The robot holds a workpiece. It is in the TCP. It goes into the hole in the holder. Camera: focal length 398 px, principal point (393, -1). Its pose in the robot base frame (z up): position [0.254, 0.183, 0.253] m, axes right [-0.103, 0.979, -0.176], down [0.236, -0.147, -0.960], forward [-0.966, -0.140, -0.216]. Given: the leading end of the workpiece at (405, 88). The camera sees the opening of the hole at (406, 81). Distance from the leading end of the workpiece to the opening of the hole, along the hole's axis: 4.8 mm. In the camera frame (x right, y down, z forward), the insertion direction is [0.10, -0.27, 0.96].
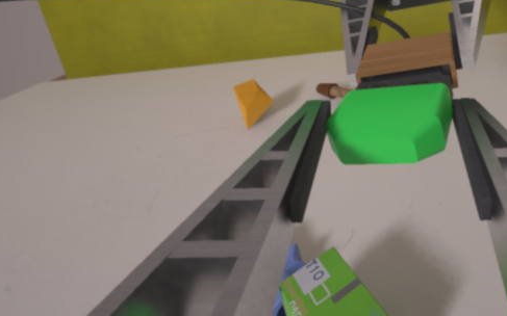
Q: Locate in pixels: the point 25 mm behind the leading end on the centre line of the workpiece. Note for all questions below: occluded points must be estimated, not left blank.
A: (380, 141)

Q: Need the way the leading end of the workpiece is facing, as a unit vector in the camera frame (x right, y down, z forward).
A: [0.26, -0.30, 0.92]

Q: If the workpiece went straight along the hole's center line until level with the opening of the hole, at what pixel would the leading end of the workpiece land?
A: (406, 81)

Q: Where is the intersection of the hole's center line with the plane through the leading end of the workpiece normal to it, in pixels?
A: (405, 88)

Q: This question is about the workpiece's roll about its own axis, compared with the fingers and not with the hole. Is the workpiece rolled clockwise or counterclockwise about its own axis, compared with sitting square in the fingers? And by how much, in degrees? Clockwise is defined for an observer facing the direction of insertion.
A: Counterclockwise, 13 degrees

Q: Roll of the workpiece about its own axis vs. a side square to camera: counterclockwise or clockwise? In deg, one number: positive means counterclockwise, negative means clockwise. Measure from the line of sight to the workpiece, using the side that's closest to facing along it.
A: 35

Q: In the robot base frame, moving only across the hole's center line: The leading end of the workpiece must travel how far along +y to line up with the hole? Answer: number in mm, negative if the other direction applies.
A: 0.0

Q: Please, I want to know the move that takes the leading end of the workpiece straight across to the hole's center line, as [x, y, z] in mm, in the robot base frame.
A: [0.0, 0.0, 0.0]

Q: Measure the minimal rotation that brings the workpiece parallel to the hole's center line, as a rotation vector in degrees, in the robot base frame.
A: [0, 0, 10]

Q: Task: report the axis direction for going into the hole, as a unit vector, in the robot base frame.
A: [-1.00, 0.00, 0.04]

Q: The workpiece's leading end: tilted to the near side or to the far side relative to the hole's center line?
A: Near side

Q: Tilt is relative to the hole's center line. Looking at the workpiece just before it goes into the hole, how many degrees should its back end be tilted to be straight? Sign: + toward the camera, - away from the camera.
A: +3°

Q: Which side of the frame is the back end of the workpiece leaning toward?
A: Left

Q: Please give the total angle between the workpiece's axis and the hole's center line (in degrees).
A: 10 degrees
